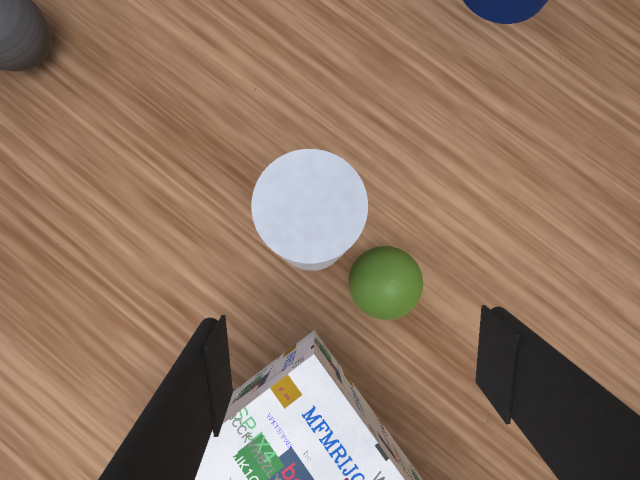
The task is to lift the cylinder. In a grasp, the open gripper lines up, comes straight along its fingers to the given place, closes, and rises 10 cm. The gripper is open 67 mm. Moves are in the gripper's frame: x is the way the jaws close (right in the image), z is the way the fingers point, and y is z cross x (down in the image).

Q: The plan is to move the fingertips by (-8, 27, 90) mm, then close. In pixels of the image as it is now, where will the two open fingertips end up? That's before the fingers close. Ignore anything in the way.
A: (256, 307) and (382, 302)

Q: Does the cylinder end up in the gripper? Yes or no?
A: No

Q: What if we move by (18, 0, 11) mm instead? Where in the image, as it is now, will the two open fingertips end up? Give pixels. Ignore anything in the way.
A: (298, 332) and (521, 323)

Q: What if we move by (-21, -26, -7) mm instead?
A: (123, 273) and (411, 263)

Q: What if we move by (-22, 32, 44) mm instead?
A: (205, 368) and (370, 361)

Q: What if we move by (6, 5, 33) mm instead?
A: (268, 317) and (453, 310)

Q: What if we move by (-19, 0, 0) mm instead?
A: (159, 357) and (409, 347)

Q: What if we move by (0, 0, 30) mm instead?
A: (248, 307) and (439, 300)

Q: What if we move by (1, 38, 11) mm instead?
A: (251, 441) and (456, 432)

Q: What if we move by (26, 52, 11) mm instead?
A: (327, 473) and (526, 464)
